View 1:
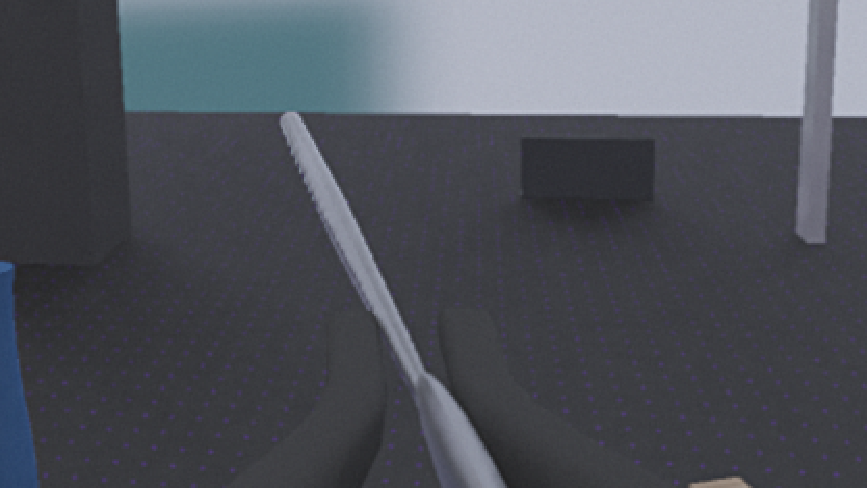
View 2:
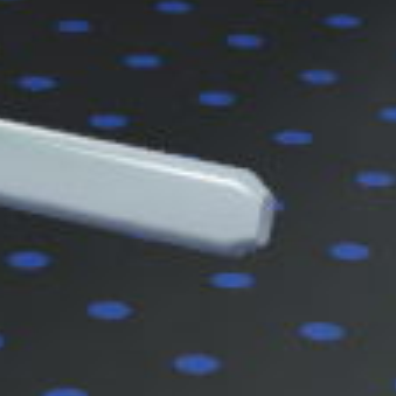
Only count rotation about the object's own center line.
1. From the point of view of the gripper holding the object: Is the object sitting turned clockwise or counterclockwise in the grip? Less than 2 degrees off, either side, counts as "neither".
counterclockwise
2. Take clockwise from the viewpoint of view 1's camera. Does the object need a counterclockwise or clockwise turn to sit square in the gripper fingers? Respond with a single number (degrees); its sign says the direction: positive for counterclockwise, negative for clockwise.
-19
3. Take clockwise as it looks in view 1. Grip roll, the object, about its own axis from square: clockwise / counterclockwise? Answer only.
counterclockwise
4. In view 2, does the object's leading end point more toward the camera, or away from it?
toward
